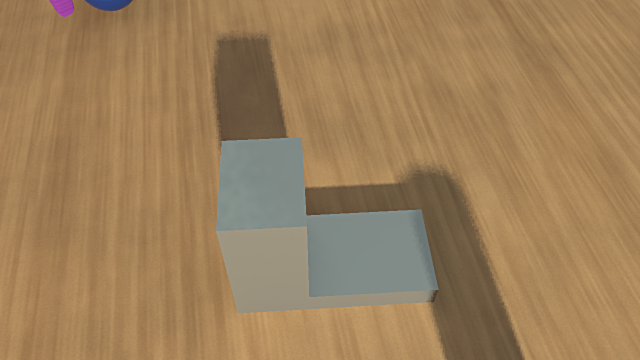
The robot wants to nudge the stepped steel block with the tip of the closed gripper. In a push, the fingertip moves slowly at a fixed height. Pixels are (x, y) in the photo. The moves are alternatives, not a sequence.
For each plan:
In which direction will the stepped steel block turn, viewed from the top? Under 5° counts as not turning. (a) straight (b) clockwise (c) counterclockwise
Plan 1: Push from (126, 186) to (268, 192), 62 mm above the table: a
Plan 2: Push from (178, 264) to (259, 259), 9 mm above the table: a
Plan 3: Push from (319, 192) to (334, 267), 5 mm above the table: b
